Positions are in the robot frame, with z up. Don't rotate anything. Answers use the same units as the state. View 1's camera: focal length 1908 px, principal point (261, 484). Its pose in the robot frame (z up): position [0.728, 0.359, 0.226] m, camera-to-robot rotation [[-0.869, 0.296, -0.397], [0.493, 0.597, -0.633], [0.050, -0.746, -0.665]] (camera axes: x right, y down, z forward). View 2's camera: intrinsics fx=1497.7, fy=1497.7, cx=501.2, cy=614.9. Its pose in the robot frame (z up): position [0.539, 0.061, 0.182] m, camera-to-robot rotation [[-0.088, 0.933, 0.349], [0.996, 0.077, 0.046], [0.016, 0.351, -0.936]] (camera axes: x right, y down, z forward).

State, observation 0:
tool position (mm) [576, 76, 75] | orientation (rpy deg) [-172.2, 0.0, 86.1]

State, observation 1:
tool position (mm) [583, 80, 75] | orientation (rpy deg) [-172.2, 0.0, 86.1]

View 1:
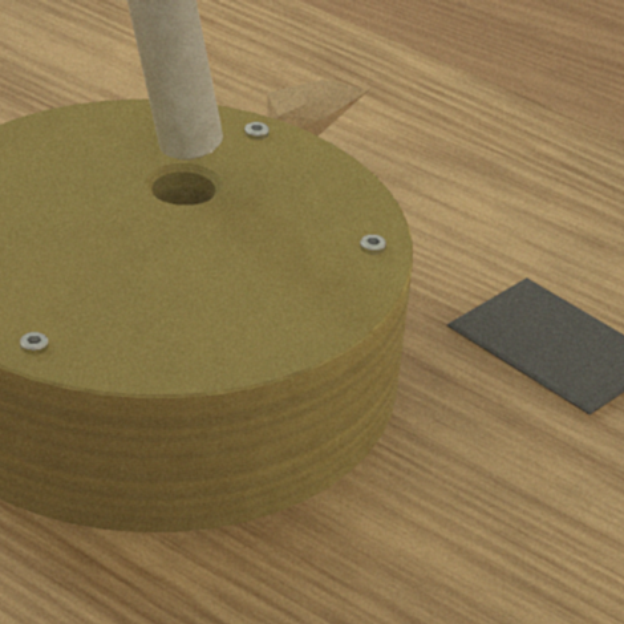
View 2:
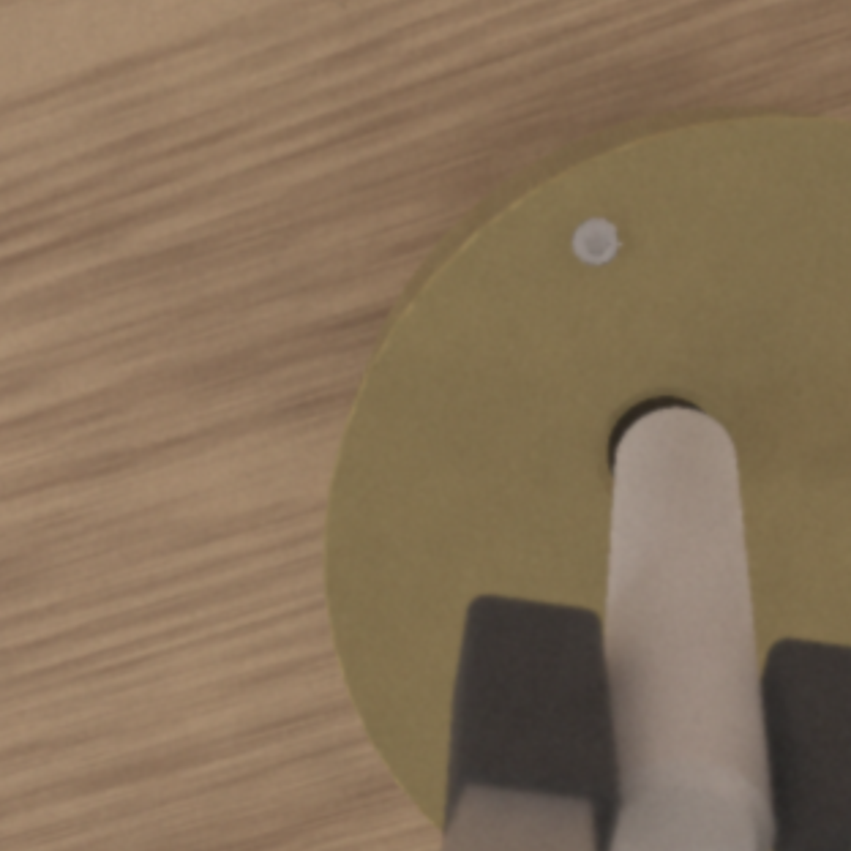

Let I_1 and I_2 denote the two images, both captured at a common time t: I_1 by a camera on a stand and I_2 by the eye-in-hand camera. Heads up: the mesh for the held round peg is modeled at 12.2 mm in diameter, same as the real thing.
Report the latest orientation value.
[-172.2, 0.0, 86.1]
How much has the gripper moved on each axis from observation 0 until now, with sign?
[7, 4, 0]
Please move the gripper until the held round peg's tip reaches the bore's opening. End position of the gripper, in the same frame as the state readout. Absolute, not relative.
[585, 80, 67]
